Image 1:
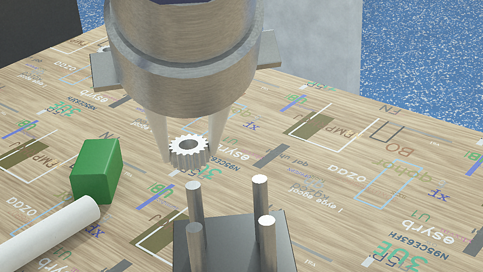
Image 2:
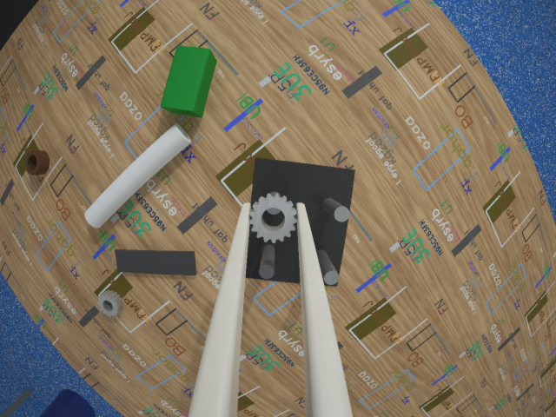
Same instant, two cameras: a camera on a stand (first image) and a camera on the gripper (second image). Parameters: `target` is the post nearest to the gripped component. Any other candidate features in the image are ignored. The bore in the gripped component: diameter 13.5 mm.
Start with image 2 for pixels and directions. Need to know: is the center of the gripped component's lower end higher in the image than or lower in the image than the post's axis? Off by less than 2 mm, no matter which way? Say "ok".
lower
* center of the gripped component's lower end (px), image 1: [190, 160]
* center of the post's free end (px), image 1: [192, 185]
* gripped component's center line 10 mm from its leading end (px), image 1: [188, 148]
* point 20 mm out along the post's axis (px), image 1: [190, 161]
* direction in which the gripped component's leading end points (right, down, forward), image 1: [0.06, 0.85, 0.52]
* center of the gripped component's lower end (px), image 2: [273, 215]
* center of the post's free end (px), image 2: [273, 206]
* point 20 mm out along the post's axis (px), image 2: [273, 210]
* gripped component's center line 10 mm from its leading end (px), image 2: [273, 218]
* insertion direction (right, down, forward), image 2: [0.00, -0.14, 0.99]
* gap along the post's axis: 23 mm
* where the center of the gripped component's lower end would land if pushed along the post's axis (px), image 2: [274, 210]
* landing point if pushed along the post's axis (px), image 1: [193, 187]
